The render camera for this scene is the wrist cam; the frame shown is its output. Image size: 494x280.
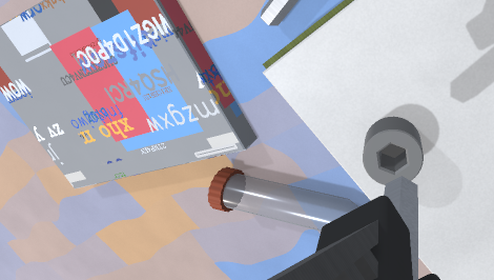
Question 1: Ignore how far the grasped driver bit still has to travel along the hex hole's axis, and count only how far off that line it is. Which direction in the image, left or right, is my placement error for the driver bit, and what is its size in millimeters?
Right, 2.0 mm
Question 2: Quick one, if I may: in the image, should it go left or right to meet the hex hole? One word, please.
left
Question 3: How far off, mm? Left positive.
-2.0 mm
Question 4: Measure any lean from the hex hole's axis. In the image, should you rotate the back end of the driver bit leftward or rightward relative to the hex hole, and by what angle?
Rightward, 3°
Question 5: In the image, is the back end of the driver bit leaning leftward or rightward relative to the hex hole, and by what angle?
Leftward, 3°
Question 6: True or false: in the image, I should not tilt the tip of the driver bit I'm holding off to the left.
False
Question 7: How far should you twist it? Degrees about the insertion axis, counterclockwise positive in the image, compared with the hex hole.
+8
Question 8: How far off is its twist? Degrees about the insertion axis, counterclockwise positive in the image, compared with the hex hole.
-8
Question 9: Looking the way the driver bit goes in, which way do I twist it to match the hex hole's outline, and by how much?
Counterclockwise, 8°
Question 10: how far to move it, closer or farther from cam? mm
farther, 3.3 mm
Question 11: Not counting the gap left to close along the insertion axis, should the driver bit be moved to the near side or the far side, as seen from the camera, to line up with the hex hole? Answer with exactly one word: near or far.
far
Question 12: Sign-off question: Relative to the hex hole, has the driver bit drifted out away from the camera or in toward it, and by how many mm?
In toward the camera, 3.3 mm
